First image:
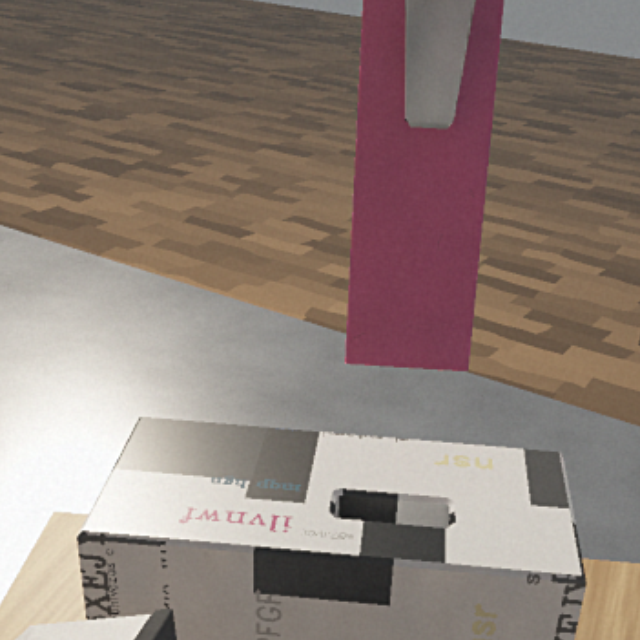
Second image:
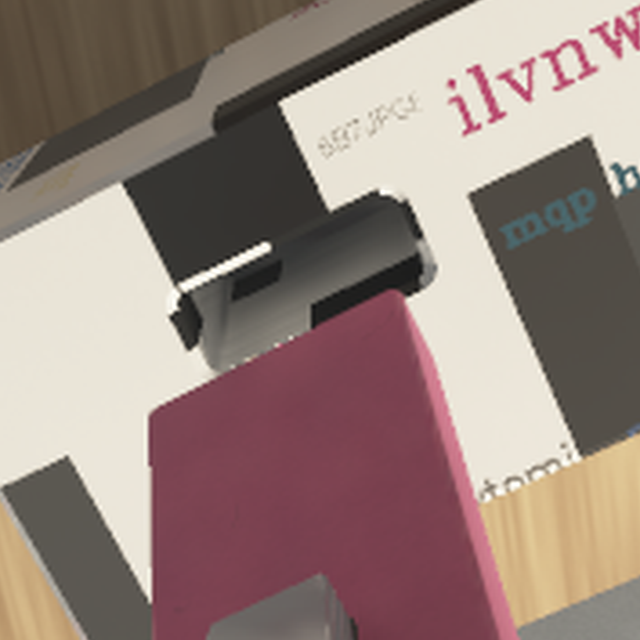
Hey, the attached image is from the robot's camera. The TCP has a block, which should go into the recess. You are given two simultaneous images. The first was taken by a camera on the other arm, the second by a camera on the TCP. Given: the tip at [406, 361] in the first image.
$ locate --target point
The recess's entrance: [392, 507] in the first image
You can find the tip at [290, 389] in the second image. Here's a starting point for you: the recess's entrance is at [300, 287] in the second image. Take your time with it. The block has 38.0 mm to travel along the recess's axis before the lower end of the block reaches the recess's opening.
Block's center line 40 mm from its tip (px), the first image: [420, 167]
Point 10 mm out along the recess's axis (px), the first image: [395, 471]
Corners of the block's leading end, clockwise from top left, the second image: [144, 413], [397, 285], [438, 365], [190, 487]
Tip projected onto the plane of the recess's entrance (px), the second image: [298, 288]
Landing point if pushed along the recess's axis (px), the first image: [393, 507]
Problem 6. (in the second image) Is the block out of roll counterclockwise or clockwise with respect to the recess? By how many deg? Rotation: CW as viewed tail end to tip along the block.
Counterclockwise, 1 deg
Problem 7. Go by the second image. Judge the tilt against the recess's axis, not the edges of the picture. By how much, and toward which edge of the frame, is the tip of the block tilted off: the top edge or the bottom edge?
9° toward the top edge
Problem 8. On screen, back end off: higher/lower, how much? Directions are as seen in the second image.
Lower, 9°
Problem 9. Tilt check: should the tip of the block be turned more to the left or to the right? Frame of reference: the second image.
right
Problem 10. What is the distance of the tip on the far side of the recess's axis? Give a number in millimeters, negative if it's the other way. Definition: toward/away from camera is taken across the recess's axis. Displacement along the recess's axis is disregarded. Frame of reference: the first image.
0.0
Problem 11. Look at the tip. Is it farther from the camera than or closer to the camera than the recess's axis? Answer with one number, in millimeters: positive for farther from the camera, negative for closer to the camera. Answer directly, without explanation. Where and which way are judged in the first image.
0.0
